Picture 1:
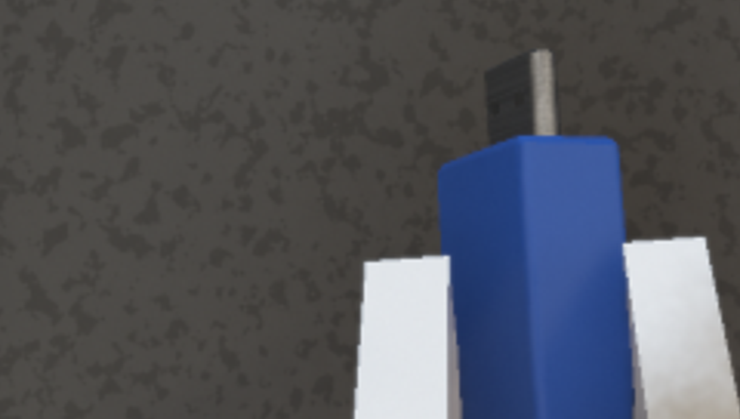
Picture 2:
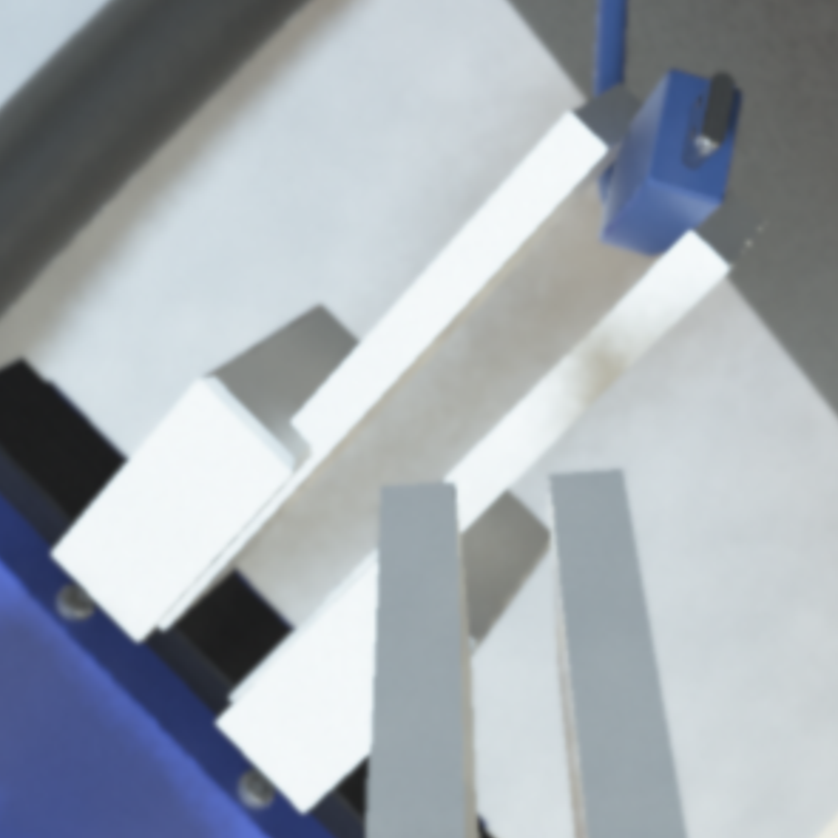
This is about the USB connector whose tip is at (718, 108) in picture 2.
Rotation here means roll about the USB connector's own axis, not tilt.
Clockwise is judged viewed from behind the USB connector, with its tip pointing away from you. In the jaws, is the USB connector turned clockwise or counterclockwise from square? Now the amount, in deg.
clockwise, 31 degrees
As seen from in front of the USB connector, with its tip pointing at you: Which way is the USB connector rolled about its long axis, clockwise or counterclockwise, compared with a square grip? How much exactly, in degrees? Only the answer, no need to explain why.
counterclockwise, 31 degrees
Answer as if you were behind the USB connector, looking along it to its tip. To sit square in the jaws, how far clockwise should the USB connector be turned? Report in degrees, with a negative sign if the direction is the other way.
-31
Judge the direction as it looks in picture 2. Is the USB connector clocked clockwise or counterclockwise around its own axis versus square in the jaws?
counterclockwise
